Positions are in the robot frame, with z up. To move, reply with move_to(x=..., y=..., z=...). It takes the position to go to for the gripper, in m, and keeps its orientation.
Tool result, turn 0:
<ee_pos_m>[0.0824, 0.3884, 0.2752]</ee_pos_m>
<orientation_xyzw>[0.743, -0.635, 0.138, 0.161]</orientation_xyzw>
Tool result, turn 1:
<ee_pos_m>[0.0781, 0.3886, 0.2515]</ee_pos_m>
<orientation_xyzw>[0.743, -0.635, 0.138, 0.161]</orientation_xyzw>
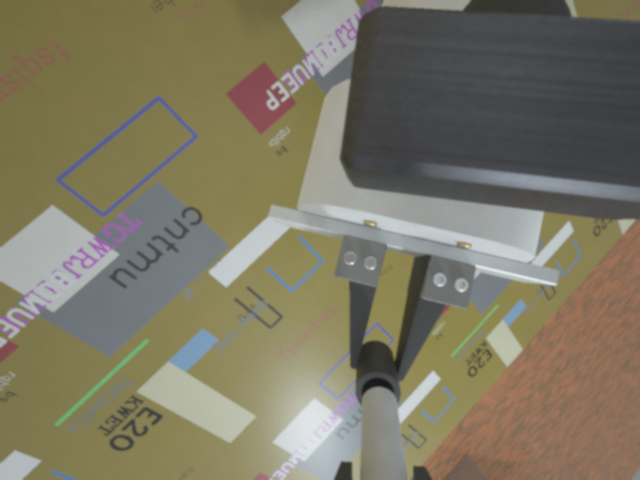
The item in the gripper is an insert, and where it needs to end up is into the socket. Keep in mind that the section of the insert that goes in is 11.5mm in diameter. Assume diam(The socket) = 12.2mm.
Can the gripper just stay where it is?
move_to(x=0.0781, y=0.3886, z=0.2515)
